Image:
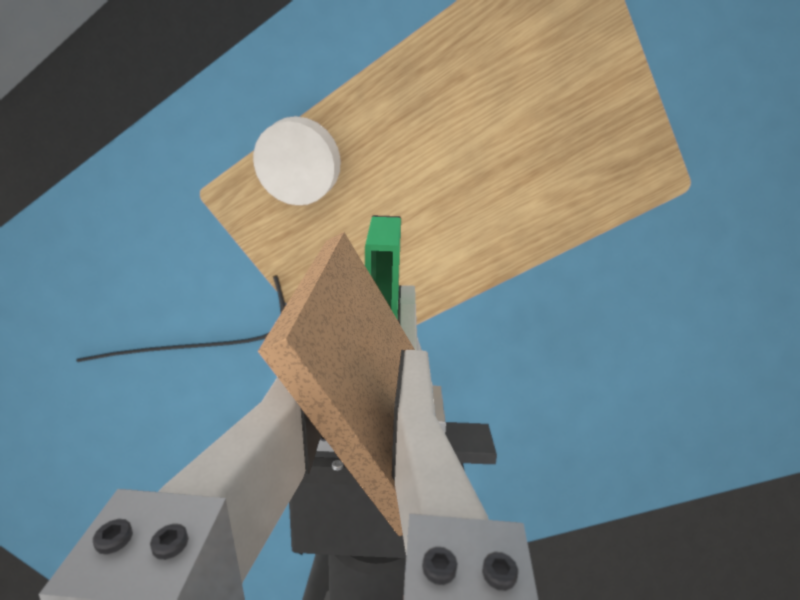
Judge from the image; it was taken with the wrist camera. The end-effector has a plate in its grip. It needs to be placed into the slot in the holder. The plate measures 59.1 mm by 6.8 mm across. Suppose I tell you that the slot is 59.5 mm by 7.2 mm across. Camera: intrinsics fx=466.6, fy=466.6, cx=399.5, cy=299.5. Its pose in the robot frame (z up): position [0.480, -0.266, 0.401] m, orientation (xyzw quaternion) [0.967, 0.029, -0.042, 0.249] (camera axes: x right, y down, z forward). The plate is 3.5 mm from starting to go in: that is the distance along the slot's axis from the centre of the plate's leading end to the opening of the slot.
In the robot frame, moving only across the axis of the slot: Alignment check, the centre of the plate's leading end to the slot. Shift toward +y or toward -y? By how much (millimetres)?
-y, 9.4 mm
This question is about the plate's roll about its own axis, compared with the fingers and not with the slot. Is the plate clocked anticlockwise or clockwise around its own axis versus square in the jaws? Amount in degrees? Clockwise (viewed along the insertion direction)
anticlockwise, 30°
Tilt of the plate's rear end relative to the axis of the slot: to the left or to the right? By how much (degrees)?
left, 3°
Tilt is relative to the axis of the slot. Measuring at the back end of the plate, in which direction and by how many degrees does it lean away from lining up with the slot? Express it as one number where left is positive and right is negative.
+3°
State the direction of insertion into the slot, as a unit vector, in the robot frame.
[-0.07, 0.01, -1.00]
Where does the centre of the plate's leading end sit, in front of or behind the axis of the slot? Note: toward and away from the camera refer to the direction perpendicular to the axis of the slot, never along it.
in front
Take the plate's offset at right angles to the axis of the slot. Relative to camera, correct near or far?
Far
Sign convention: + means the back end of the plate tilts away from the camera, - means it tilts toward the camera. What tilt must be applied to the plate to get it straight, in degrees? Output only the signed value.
+2
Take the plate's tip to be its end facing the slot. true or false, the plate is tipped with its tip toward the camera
false
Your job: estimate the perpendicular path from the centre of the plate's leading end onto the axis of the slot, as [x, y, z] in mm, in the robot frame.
[0.0, -9.4, -0.1]
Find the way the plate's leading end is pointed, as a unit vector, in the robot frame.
[-0.02, -0.03, -1.00]
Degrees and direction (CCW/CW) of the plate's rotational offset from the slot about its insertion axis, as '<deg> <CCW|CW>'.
30 CCW
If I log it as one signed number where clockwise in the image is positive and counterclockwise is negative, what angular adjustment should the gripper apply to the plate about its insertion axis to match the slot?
30°
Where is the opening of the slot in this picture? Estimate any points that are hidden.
(380,327)
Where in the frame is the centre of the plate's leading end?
(380,310)
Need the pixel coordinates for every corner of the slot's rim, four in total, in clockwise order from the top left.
(371,250), (393,251), (388,392), (370,392)
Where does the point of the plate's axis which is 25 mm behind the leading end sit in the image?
(371,350)
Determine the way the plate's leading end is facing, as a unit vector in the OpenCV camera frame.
[0.07, -0.45, 0.89]
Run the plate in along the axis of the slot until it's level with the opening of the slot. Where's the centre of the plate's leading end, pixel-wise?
(381,305)
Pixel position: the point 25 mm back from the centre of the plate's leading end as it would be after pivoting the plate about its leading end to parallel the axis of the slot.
(375,353)
